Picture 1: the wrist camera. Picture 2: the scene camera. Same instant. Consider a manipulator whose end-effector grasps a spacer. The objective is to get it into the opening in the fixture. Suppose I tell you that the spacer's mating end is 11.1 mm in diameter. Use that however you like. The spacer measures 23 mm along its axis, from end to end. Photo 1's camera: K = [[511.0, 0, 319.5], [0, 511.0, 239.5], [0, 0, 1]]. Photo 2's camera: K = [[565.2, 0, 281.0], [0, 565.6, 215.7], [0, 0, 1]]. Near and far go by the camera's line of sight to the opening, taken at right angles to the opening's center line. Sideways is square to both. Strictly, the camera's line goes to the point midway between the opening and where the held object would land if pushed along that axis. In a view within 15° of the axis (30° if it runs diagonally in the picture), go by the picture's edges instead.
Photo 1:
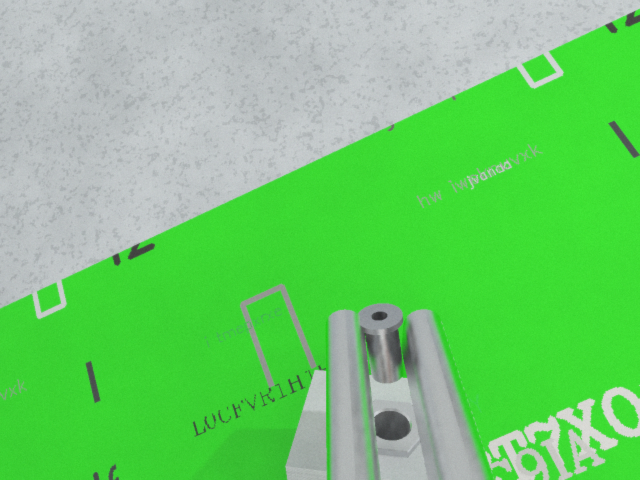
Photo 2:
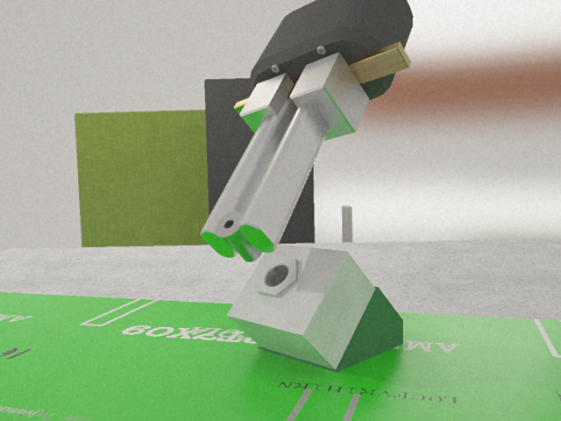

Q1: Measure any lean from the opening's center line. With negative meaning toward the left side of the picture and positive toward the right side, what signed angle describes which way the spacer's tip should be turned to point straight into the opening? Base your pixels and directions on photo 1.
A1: -6.3°
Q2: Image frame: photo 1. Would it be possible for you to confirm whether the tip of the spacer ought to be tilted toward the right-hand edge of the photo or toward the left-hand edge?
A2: It ought to be tilted toward the left-hand edge.
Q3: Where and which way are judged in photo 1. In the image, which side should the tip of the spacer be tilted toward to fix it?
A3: Left
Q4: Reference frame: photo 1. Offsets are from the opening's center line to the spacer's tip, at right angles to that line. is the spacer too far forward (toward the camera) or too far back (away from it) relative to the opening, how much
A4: too far back, 2.2 mm
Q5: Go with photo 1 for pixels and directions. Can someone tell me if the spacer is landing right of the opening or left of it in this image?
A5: It's landing left of it.
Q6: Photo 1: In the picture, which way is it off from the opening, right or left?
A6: left
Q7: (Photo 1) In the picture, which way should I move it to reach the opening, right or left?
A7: right
